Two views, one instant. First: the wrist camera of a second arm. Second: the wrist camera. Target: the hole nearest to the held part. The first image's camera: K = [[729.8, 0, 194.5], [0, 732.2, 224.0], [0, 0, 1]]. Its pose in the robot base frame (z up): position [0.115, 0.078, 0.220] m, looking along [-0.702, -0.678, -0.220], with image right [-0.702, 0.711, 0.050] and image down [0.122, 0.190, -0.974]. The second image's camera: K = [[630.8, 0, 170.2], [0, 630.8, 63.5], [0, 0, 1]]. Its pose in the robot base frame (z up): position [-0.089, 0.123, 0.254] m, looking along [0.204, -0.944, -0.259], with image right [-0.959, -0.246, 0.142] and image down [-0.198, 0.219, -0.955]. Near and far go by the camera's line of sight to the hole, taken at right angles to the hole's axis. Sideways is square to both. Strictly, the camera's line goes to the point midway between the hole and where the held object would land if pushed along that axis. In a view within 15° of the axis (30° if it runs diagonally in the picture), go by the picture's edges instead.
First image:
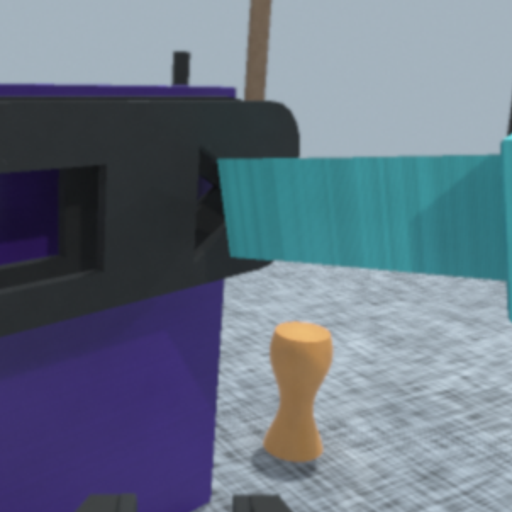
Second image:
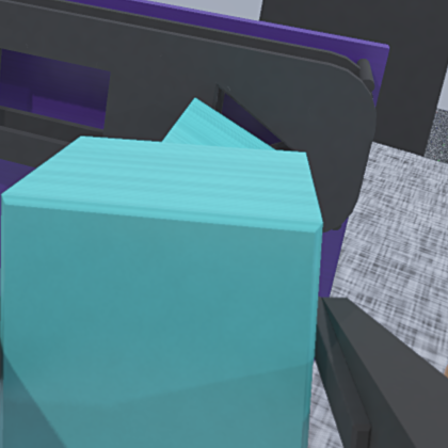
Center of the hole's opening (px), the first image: (220, 201)
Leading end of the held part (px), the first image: (241, 201)
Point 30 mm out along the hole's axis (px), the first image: (288, 217)
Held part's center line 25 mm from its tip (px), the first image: (305, 203)
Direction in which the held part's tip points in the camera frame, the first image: [-0.76, -0.04, 0.65]
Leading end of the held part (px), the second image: (220, 146)
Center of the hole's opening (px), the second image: (239, 143)
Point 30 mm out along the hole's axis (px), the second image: (225, 176)
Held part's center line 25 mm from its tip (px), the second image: (214, 165)
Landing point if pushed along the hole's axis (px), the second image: (226, 133)
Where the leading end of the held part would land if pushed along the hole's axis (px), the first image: (211, 195)
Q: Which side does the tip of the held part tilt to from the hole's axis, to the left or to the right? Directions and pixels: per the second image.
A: Left
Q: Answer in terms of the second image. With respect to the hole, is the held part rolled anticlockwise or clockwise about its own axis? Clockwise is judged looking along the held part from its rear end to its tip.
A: Anticlockwise
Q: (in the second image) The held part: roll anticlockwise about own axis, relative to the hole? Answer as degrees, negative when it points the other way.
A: 8
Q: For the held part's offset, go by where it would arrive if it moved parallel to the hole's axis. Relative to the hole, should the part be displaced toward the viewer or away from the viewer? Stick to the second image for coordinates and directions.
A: Away from the viewer
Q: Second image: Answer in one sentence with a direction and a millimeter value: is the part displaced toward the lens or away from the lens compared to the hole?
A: It is displaced 1.6 mm toward the lens.
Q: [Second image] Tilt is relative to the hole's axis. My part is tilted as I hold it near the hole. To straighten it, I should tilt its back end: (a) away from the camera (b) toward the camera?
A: a
